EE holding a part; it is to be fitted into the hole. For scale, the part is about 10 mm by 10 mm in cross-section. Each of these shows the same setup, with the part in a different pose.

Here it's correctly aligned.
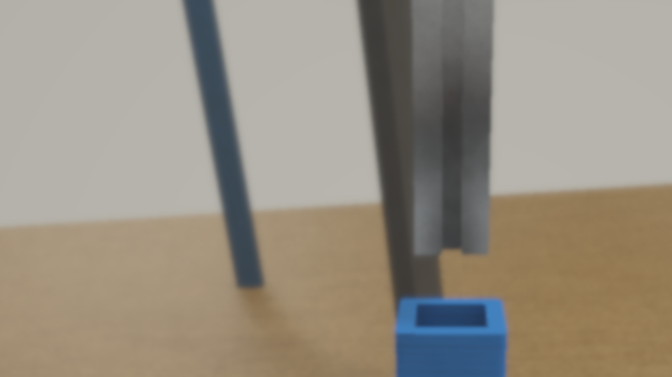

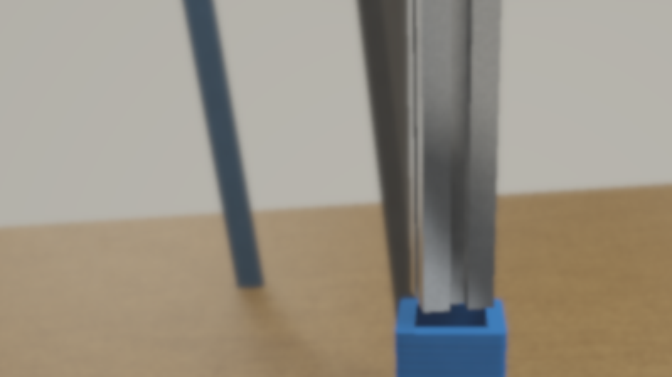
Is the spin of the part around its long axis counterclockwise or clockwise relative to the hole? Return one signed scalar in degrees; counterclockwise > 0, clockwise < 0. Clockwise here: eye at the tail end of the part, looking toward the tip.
13
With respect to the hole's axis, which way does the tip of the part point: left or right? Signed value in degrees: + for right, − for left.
0
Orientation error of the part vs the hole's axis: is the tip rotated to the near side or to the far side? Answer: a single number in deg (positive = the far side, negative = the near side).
0
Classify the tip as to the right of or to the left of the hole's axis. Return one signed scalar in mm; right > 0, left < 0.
0
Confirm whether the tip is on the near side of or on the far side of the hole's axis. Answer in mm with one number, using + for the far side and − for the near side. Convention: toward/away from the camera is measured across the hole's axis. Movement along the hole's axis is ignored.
0
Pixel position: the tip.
(451, 298)
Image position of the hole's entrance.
(451, 315)
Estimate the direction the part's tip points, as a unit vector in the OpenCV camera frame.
[-0.01, 0.93, 0.37]

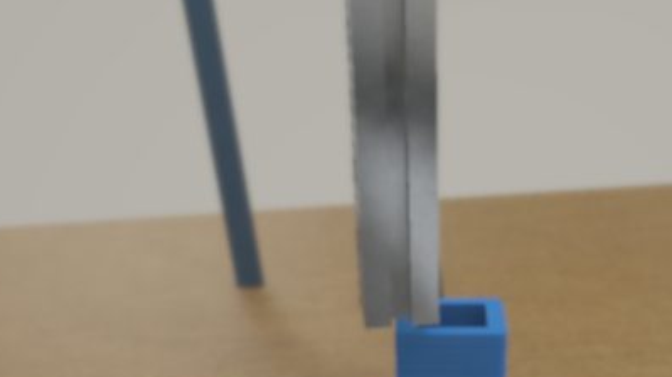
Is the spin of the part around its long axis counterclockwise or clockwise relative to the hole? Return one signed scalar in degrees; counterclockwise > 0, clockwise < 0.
10
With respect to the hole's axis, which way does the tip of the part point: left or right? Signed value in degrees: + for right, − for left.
0
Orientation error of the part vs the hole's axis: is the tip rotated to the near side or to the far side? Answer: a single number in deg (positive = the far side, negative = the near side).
3
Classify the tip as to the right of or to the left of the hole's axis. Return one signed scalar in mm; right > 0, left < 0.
-8
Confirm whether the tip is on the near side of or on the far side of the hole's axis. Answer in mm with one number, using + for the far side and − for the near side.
-5
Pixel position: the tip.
(397, 312)
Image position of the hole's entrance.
(451, 315)
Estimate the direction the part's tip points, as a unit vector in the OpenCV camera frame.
[0.00, 0.91, 0.41]

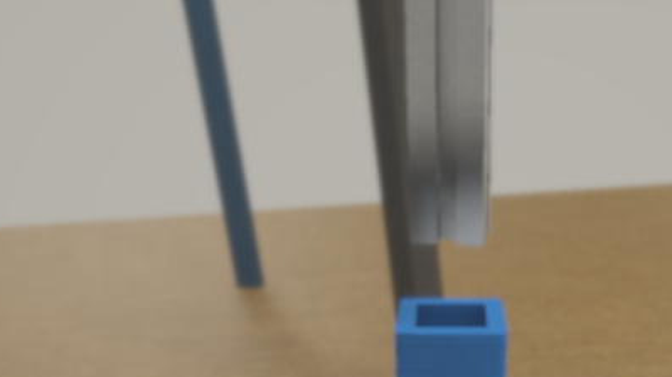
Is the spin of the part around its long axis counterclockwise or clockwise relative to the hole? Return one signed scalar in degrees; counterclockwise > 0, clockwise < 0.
-8
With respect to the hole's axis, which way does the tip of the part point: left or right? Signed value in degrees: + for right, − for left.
1
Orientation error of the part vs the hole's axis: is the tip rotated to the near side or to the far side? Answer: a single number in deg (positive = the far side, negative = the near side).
-2
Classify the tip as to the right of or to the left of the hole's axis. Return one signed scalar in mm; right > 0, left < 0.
0
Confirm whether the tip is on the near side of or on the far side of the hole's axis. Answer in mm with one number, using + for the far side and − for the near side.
0
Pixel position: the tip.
(451, 236)
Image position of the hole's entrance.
(451, 315)
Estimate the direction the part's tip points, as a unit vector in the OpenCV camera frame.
[0.00, 0.94, 0.34]

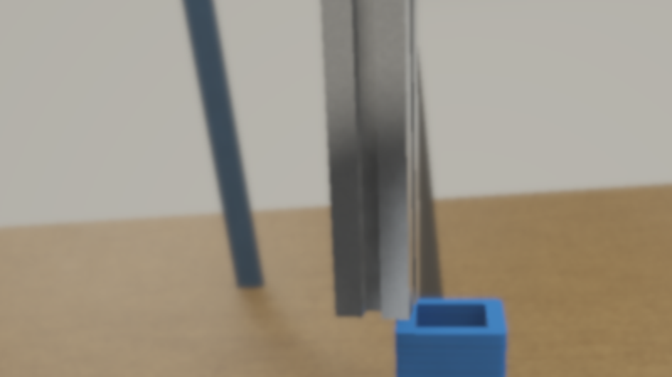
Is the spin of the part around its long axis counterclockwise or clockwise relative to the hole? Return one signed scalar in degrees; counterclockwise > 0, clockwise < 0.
-6
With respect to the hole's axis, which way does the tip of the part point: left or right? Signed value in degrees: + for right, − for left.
0
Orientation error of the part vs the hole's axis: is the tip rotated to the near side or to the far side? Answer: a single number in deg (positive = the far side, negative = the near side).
0
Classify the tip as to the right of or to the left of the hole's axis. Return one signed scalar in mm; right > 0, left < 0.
-10
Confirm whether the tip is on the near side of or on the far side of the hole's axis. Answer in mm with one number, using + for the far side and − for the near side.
-4
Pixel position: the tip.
(378, 306)
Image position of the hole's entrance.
(451, 315)
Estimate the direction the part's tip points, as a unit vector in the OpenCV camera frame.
[-0.01, 0.93, 0.37]

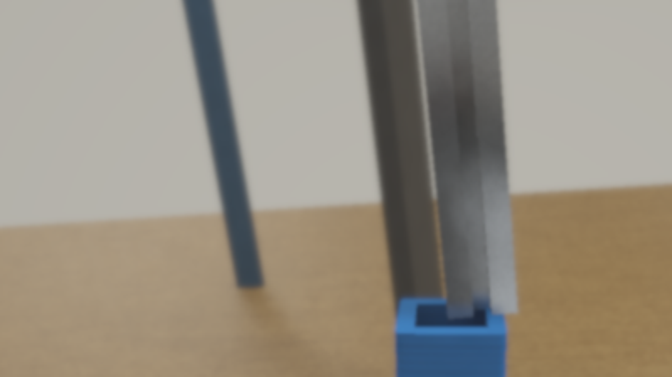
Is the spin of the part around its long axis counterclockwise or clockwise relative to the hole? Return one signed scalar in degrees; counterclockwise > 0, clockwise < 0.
1
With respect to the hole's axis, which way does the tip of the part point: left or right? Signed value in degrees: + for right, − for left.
6
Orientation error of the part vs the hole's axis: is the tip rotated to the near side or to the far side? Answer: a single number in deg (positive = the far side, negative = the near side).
0
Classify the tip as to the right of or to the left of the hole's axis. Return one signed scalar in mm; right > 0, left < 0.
4
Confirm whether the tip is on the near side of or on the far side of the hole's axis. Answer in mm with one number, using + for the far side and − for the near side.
3
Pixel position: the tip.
(481, 304)
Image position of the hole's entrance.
(451, 315)
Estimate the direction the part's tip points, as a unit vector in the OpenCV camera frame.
[0.09, 0.93, 0.36]

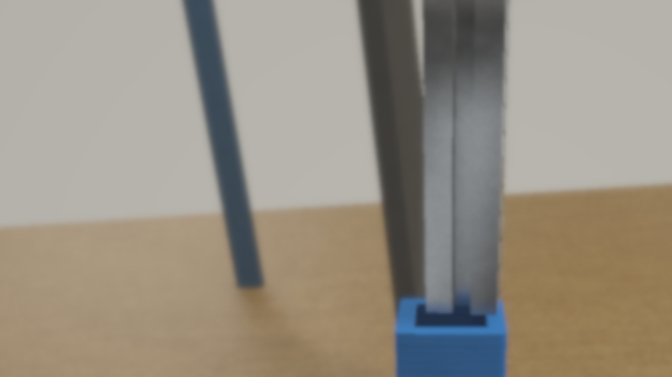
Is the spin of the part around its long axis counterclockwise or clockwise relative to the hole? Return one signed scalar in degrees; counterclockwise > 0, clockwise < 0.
-7
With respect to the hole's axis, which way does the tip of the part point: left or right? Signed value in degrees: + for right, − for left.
0
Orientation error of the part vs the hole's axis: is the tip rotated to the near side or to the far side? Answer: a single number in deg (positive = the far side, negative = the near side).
6
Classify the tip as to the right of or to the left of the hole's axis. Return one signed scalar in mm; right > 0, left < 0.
2
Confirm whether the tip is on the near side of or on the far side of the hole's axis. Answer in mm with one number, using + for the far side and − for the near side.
1
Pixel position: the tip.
(464, 299)
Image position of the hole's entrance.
(451, 315)
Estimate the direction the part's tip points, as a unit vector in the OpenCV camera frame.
[-0.01, 0.89, 0.46]

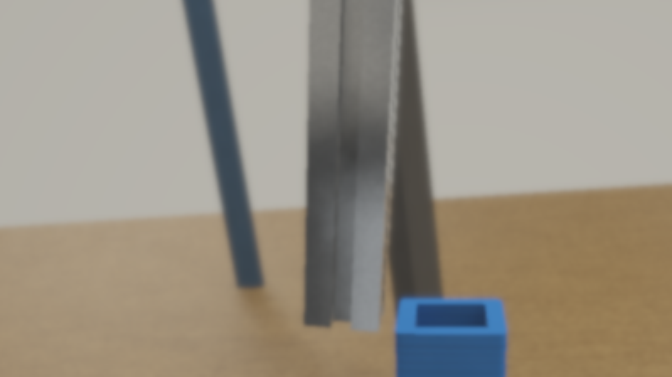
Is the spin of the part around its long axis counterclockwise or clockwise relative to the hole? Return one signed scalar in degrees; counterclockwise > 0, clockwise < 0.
-1
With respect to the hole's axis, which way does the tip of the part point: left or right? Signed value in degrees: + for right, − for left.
-4
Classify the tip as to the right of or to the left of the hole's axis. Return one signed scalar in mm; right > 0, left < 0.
-15
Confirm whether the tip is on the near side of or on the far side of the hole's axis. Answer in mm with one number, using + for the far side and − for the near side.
-4
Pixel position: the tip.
(345, 316)
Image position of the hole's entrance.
(451, 315)
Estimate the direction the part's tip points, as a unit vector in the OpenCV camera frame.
[-0.08, 0.93, 0.36]
